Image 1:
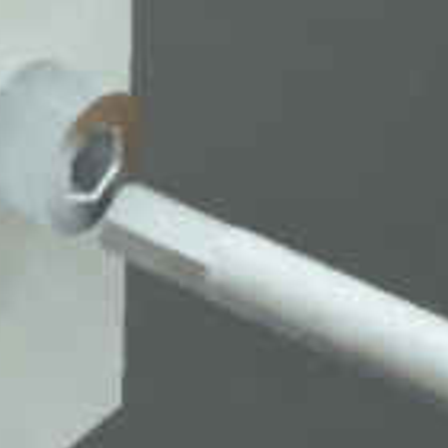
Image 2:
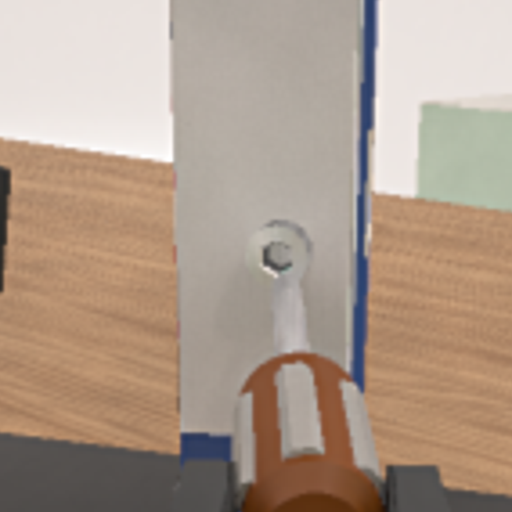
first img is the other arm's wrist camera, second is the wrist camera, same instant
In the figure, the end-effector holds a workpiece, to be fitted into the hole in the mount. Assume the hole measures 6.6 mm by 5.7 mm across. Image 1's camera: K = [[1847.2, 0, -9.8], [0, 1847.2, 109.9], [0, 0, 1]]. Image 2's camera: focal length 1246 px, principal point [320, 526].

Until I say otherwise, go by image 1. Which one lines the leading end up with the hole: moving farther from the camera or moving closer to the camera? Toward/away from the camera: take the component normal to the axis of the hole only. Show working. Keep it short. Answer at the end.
Image 1: leading end at [114, 213], hole at [95, 164]
Image 2: leading end at [285, 287], hole at [276, 257]
Let g be the gap along the axis, d the offset away from image 1's camera, and s the offset downward in image 1
s ≈ 3.0 mm
In image 1 it looks 3.2 mm out along the axis: 0.86 g + 0.51 d - 0.01 s = 3.2
In image 2 it looks 4.8 mm across the axis (right is positive): 0.99 d - 0.13 s = 4.8
Solving: g = 0.6 mm, d = 5.2 mm
Answer: Closer
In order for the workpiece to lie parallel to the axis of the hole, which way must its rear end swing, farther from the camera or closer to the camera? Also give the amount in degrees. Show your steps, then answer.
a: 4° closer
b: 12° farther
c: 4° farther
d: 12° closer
Leading end at [114, 213]
20 mm back along its center line: [334, 313]
If it were straight, that would be at [317, 314]
The difference has a component of 20.5 px farther from the camera
At about 5.06 px/mm, that's 20.5 / 5.06 = 4.1 mm
Its rear end leans asin(4.1 / 20) = 12° that way, so its leading end points closer to the camera
Answer: d
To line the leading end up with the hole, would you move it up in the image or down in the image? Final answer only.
Up
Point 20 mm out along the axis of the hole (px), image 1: [302, 263]
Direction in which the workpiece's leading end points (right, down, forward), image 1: [-0.84, -0.37, 0.39]
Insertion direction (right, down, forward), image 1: [-0.74, -0.36, 0.57]
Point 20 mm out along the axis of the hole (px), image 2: [261, 278]
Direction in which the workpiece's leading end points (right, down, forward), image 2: [-0.06, -0.50, 0.87]
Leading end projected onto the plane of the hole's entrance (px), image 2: [285, 286]
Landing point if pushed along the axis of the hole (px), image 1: [108, 210]
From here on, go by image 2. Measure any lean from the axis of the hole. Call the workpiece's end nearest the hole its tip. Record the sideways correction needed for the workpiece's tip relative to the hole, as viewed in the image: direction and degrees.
Right, 10°
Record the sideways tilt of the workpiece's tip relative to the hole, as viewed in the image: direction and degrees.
Left, 10°
